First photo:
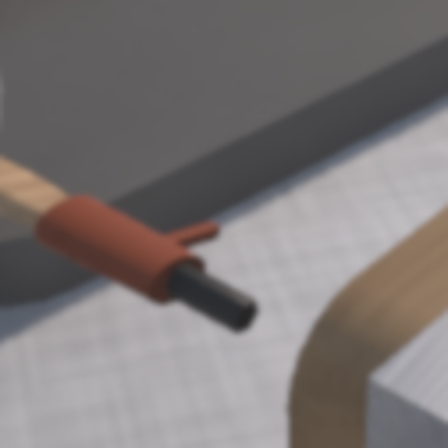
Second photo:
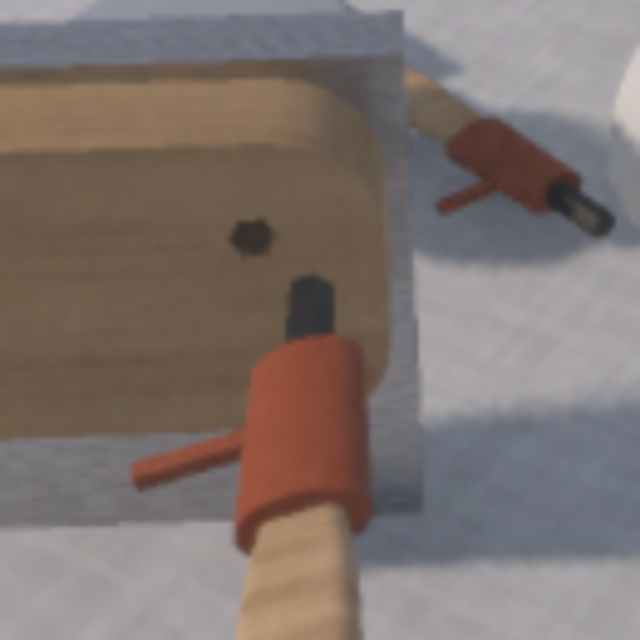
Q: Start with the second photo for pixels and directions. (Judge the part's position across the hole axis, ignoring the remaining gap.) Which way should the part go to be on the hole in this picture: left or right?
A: left

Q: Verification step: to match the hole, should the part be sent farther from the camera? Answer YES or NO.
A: YES

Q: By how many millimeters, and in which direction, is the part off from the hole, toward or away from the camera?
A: 2 mm toward the camera

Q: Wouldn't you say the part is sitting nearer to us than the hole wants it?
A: Yes
